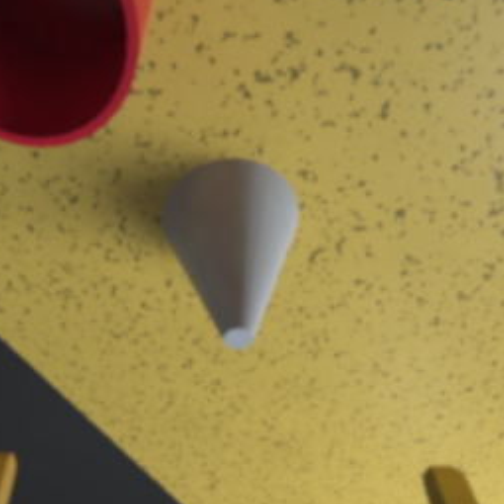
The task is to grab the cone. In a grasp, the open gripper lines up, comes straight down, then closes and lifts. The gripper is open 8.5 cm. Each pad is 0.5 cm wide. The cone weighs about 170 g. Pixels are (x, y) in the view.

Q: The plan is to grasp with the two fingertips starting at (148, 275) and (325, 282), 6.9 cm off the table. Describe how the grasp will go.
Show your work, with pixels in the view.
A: Way in: clear.
The fingers overlap it by 1.4 cm from their tips.
They meet a corner or a slope.
That's too steep for friction to hold.
Answer: It slips out as the fingers close.
